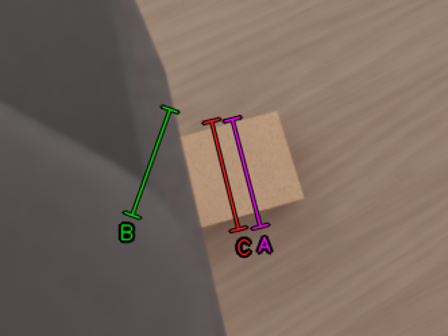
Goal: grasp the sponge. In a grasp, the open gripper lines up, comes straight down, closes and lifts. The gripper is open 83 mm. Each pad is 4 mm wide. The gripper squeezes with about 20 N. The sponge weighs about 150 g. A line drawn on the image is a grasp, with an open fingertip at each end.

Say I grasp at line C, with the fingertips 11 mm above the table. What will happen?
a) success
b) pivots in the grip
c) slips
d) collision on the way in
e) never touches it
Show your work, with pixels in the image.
Open fingertips: (211, 121) and (238, 229)
Way in: clear.
The fingers overlap it by 17 mm from their tips.
Width at the pads: 64 mm
Once gripped, the pads press on it head-on.
Weight: about 150 g
Center of mass: (222, 175), 2 mm horizontally from the middle of where it's gripped
The pads can hold that.
Answer: a
